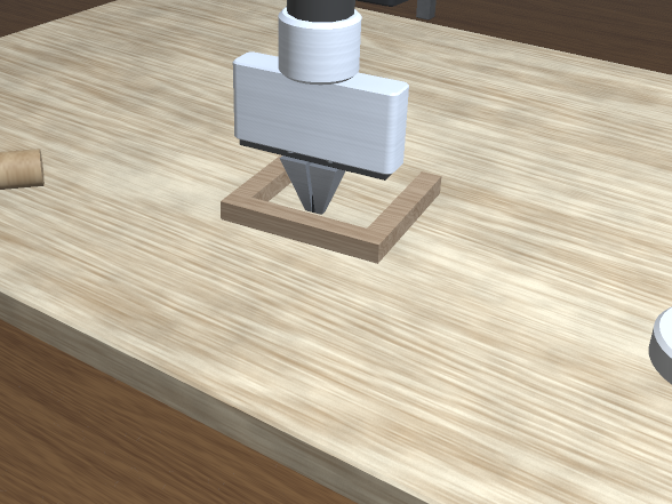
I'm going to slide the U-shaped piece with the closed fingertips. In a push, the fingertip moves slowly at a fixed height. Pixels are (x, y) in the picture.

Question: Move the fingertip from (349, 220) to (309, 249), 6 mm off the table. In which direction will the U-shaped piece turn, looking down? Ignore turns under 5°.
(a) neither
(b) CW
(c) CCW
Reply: b

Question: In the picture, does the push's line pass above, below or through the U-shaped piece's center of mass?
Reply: Below it

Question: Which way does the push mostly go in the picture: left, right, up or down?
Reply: left
